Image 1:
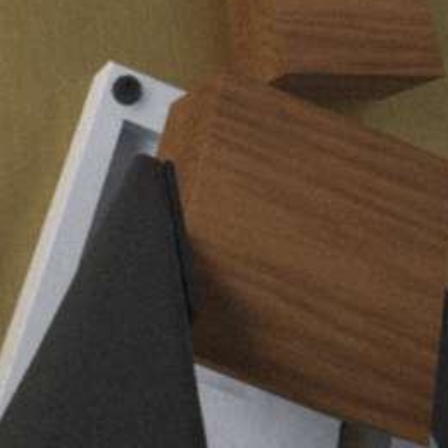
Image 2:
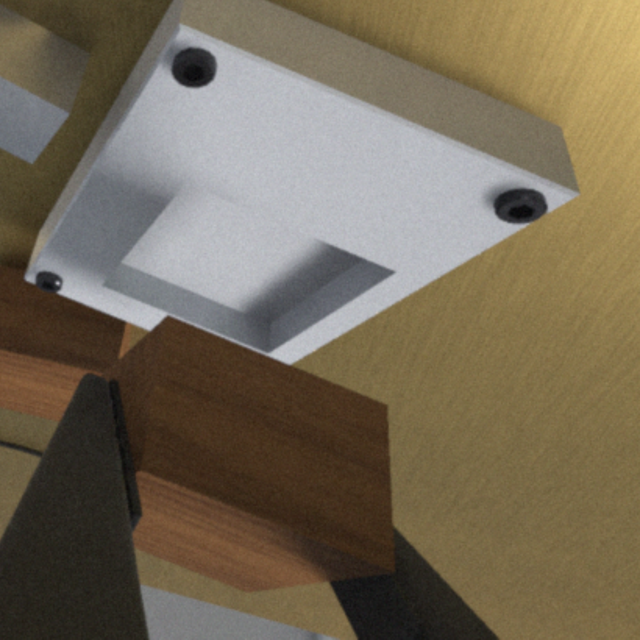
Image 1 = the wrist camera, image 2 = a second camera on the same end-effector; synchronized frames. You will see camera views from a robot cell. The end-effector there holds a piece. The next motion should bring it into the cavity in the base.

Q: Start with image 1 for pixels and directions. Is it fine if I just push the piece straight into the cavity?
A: Yes. It's lined up and straight, so guide it straight in.
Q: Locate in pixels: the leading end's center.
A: [244, 250]
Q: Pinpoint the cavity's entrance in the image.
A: [189, 254]
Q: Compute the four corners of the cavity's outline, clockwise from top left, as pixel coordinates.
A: [123, 118], [304, 191], [262, 406], [58, 326]
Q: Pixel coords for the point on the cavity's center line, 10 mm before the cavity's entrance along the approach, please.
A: [207, 253]
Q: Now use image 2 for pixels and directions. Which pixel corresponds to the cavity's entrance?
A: [232, 279]
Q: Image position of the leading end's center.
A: [218, 396]
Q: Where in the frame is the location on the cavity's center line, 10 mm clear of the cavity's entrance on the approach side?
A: [227, 319]
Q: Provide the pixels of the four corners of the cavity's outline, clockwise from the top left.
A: [185, 184], [396, 272], [268, 354], [101, 285]
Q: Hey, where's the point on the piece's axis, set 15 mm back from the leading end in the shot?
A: [209, 473]
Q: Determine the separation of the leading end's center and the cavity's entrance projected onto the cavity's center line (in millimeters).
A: 27.4
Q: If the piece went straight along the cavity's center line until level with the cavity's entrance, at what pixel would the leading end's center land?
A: [231, 279]
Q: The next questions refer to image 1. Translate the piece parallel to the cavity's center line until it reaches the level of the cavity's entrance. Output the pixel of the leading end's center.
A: [190, 255]
